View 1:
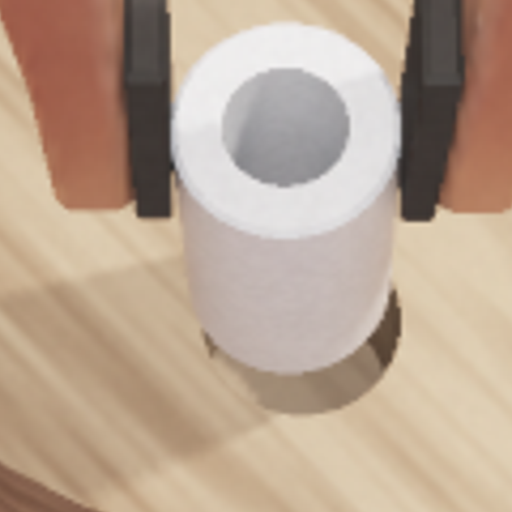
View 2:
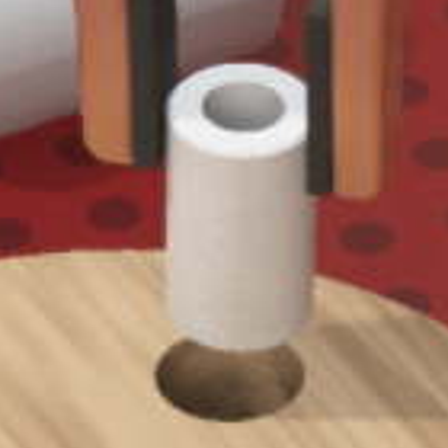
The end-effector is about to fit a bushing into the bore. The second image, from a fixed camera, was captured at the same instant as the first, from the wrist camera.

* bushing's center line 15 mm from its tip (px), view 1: [287, 191]
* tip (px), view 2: [240, 303]
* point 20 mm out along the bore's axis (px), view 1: [310, 222]
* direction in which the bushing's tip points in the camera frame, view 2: [-0.10, 0.74, 0.66]
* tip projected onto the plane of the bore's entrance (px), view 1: [286, 319]
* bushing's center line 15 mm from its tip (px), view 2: [242, 187]
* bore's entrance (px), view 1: [301, 319]
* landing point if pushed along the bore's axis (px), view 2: [241, 376]
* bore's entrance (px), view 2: [229, 375]

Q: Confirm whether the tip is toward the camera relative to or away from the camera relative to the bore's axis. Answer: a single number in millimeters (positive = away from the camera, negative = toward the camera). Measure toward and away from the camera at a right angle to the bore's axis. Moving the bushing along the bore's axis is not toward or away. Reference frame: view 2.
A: -0.3

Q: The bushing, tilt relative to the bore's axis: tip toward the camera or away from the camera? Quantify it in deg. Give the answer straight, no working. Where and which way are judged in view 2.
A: away, 2°

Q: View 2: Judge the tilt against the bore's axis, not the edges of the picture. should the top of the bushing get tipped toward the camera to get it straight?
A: no
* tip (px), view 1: [289, 276]
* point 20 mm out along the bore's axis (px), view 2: [227, 216]

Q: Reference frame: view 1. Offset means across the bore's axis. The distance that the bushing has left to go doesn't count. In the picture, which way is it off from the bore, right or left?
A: left
